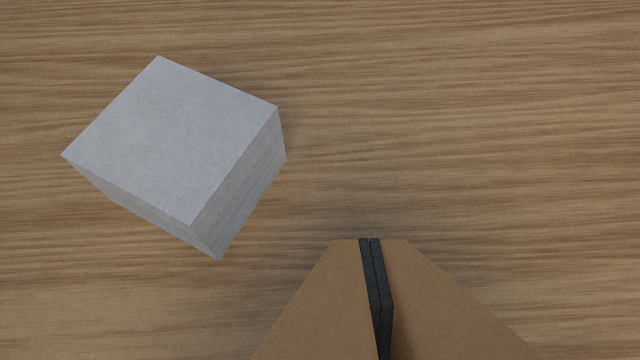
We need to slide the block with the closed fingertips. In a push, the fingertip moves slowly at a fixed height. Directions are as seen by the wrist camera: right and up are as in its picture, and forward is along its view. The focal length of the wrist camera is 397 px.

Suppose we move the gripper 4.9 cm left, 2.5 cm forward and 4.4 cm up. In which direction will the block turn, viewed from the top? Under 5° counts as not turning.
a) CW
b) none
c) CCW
c
